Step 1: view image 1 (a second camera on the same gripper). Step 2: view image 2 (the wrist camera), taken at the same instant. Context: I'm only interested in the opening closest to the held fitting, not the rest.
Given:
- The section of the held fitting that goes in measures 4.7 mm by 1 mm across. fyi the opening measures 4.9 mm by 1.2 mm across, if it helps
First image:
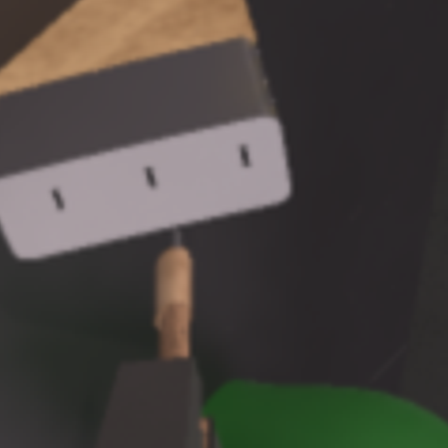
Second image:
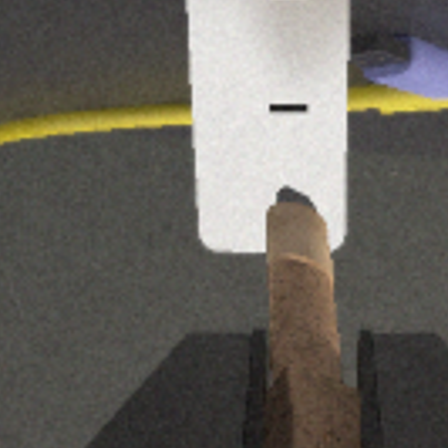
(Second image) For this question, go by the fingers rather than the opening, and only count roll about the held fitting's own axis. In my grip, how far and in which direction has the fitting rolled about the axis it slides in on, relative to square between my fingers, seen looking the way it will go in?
29° clockwise
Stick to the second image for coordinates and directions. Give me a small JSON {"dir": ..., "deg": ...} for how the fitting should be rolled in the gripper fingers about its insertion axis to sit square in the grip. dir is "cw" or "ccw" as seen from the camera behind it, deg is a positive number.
{"dir": "ccw", "deg": 29}
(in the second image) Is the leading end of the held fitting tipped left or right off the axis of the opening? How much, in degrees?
2° left
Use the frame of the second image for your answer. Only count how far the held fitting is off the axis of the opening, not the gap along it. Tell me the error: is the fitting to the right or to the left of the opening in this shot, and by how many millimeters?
To the right, 1 millimeter
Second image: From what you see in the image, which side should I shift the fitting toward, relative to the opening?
The left
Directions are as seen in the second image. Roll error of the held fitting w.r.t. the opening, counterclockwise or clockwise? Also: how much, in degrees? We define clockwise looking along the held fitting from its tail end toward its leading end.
30° clockwise
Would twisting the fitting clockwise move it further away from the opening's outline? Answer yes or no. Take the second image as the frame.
Yes
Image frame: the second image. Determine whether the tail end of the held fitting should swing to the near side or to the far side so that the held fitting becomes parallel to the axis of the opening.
Far side
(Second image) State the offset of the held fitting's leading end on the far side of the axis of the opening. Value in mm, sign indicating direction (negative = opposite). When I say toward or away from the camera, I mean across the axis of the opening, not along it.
2
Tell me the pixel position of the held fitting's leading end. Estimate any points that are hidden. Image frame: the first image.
(172, 233)
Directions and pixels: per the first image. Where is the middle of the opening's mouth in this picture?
(150, 177)
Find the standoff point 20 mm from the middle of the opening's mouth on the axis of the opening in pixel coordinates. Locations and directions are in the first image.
(162, 261)
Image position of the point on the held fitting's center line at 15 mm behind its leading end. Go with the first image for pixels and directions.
(173, 303)
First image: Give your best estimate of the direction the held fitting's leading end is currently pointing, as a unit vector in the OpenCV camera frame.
[-0.04, -0.77, 0.64]
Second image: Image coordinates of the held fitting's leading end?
(295, 192)
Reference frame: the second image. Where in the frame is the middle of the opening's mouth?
(288, 108)
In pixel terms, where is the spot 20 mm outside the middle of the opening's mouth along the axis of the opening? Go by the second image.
(284, 197)
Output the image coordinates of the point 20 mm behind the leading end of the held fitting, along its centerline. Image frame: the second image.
(301, 286)
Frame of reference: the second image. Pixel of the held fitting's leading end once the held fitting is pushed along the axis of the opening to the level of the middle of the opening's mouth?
(296, 124)
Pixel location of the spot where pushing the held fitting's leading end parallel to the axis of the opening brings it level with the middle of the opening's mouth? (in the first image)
(162, 169)
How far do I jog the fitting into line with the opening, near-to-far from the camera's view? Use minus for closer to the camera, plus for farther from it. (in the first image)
+1 mm
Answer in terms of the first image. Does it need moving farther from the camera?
Yes.
